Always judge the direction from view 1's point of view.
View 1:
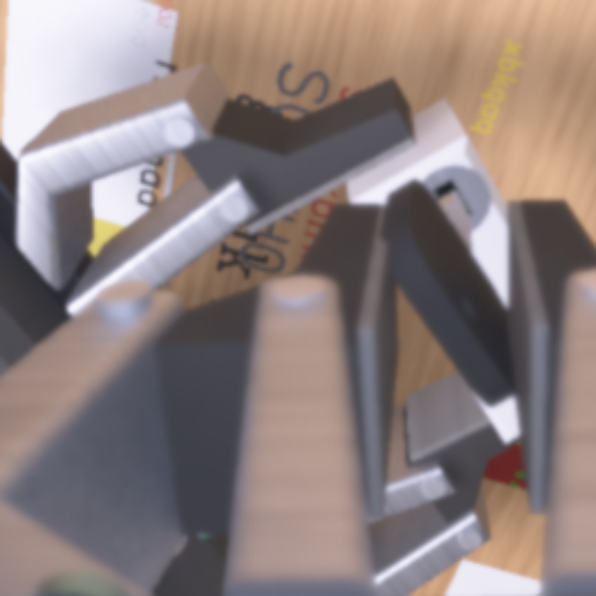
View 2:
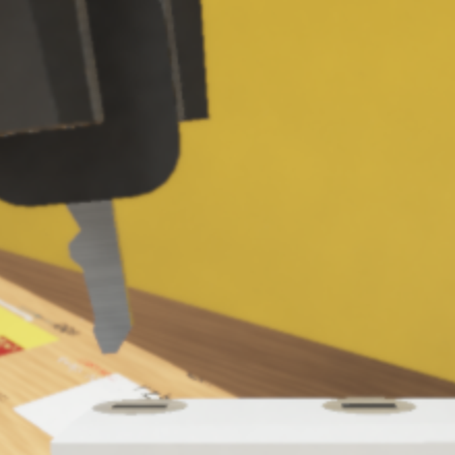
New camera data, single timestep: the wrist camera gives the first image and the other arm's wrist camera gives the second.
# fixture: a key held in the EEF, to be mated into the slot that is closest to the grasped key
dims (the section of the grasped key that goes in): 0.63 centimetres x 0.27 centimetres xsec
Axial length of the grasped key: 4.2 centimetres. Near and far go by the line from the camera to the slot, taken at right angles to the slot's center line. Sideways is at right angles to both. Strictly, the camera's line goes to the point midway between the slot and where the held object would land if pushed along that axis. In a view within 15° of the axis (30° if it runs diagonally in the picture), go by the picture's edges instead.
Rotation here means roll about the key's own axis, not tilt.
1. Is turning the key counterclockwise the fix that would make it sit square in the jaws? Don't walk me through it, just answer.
No
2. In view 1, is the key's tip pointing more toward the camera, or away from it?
Away
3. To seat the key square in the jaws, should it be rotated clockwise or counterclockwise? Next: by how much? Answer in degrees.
Clockwise, 31 deg
